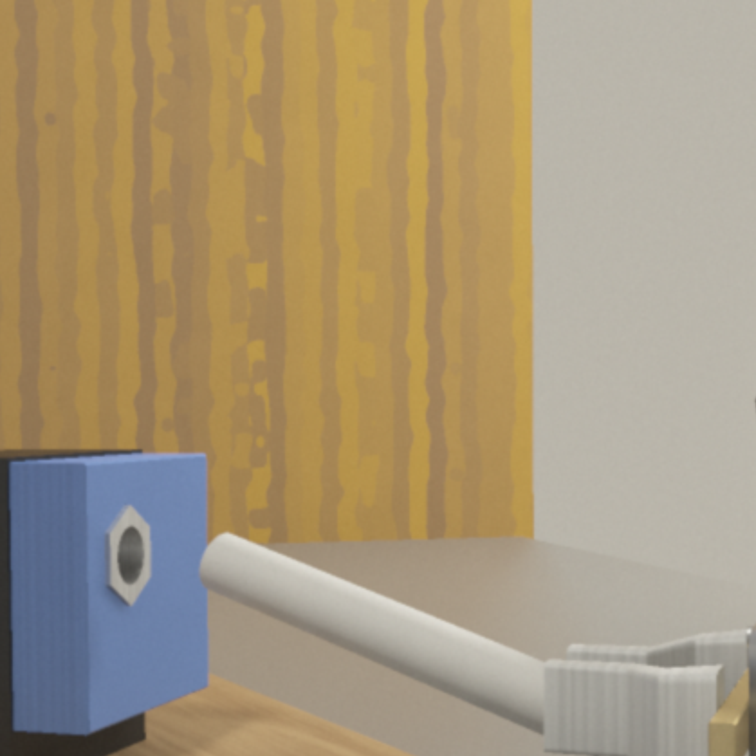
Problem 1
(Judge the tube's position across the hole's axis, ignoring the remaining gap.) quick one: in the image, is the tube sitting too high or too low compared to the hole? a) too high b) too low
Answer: b
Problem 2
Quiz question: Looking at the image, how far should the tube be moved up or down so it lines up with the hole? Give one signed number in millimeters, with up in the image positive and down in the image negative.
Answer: +1.2 mm
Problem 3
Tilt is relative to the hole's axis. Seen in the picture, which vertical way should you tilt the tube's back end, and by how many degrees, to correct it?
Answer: Up, 17°
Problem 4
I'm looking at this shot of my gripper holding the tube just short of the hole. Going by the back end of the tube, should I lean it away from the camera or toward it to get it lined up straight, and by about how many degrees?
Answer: Away from the camera, 14°
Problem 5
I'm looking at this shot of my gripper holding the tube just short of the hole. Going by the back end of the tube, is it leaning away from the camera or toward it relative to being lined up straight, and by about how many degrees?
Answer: Toward the camera, 14°
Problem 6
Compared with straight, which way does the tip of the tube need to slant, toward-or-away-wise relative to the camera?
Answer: Toward the camera
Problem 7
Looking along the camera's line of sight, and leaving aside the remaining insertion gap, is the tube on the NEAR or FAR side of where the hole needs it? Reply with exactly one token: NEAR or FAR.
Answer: NEAR
